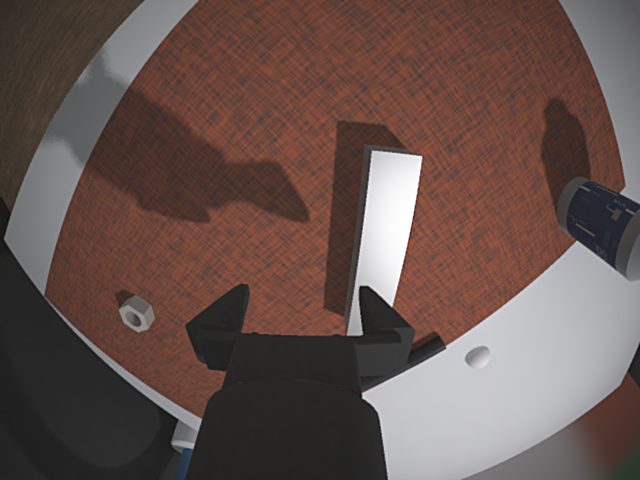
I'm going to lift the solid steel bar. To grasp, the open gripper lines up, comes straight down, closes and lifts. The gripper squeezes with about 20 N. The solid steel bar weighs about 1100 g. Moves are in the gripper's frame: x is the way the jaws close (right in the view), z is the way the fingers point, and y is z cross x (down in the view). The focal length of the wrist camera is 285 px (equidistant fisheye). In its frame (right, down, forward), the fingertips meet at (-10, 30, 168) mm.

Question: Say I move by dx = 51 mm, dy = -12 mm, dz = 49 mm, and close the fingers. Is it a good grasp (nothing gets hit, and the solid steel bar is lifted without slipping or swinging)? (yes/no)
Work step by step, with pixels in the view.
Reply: Open fingertips: (331, 237) and (418, 238)
Their height above the table: 7 mm
Way in: clear.
The fingers overlap it by 23 mm from their tips.
Width at the pads: 31 mm
Once gripped, the pads press on it head-on.
Weight: about 1100 g
Center of mass: (376, 253), 9 mm horizontally from the middle of where it's gripped
The pads can hold that.
Answer: yes

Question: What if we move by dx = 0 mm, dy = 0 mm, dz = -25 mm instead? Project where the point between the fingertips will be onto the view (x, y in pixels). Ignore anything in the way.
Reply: (300, 318)

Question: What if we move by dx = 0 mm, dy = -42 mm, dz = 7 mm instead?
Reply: (302, 221)
